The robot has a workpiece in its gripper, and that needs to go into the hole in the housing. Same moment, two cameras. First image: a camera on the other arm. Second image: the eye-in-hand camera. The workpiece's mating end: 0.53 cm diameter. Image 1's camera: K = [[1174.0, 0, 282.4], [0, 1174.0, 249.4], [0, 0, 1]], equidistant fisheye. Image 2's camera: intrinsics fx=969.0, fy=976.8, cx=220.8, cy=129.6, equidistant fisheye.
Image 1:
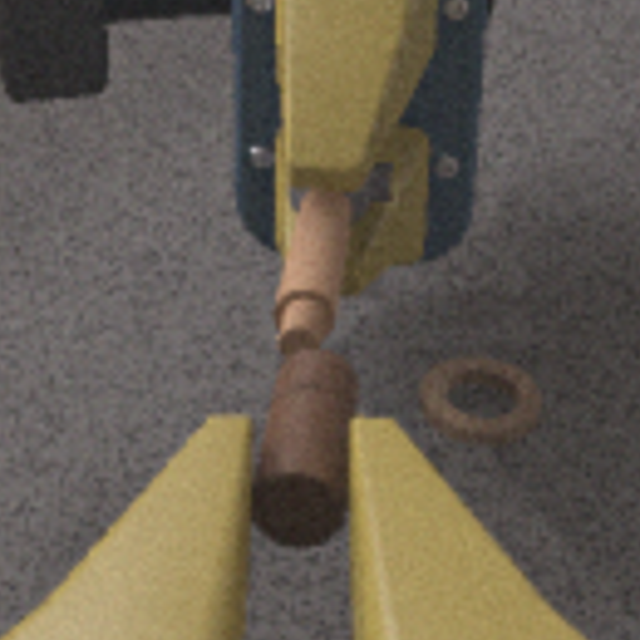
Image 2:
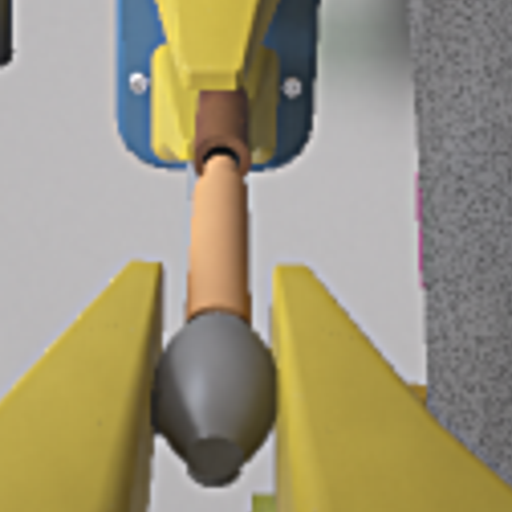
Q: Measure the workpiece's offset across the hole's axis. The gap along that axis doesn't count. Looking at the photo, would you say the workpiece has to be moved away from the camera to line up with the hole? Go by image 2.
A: Yes
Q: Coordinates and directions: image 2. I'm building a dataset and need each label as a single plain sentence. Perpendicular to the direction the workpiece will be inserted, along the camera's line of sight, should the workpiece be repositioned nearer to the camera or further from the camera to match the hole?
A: It should be repositioned further from the camera.
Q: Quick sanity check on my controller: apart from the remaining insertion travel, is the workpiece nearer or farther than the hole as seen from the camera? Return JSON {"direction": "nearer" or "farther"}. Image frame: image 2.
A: {"direction": "nearer"}
